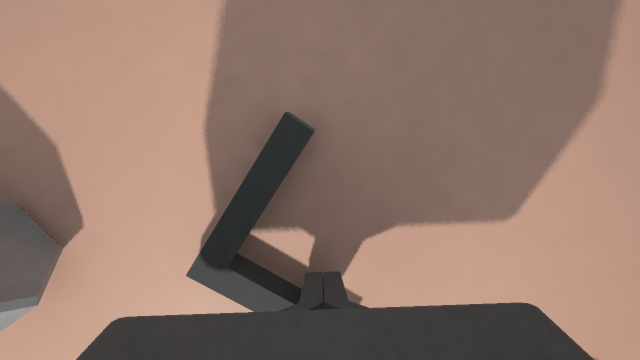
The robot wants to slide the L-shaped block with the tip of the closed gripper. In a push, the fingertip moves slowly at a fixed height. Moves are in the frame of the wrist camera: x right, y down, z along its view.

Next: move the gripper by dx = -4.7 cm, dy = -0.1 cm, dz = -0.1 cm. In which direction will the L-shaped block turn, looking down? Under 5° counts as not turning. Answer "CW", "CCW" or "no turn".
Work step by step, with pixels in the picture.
The push goes from [323, 281] to [231, 279].
In the picture, it goes mostly left.
The center of mass is at [267, 251].
The push's line passes below the center of mass.
Pushing left, below the center of mass, turns it clockwise.
Answer: CW

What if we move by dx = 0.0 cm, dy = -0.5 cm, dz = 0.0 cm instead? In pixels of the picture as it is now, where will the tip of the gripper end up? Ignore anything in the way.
[323, 272]

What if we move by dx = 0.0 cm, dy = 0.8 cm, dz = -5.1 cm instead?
[324, 357]

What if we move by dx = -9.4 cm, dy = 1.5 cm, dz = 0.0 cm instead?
[140, 310]
